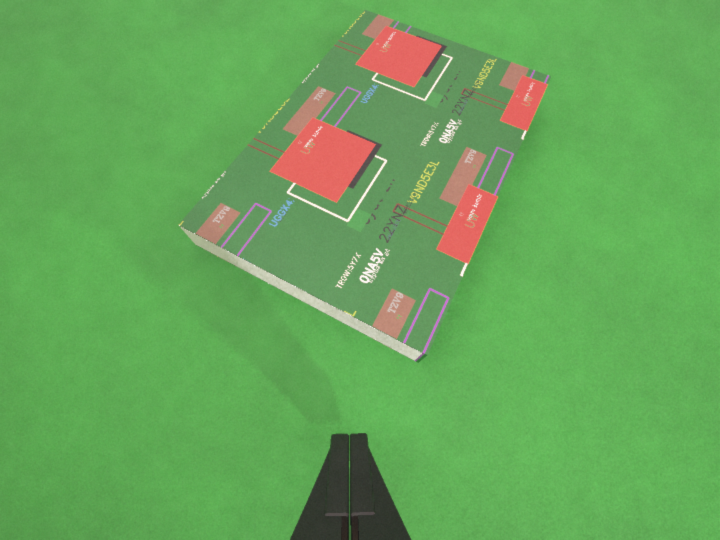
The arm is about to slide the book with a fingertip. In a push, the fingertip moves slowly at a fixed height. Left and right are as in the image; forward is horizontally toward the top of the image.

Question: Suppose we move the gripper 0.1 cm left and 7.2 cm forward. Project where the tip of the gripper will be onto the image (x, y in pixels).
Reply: (350, 272)

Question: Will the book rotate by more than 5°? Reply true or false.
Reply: false
